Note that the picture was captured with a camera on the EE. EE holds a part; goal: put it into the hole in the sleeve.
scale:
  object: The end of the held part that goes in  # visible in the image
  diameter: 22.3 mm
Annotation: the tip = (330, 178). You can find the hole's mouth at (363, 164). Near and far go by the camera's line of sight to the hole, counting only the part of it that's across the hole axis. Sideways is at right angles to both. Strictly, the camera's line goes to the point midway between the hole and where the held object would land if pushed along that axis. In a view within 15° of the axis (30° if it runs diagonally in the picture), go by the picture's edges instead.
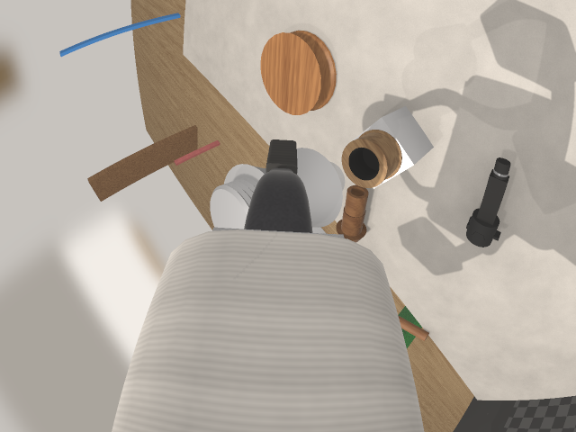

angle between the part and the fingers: 43°
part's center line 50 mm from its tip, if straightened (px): (273, 214)
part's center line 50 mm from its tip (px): (270, 204)
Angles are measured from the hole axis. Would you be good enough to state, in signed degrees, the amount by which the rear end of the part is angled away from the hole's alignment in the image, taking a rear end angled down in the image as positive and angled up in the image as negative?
-5°
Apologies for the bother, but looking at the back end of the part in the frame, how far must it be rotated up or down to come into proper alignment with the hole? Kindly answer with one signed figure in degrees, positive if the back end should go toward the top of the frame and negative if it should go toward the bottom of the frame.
-5°
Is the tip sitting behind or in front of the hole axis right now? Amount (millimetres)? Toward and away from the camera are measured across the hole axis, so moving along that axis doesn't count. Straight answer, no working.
behind, 8.3 mm
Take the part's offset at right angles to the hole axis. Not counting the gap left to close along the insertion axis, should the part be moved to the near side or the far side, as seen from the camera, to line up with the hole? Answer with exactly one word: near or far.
near
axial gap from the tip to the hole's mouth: 28.3 mm
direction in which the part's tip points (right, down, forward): [0.68, -0.34, 0.65]
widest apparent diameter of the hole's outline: 35 px
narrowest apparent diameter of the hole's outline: 29 px
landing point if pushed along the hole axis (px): (352, 165)
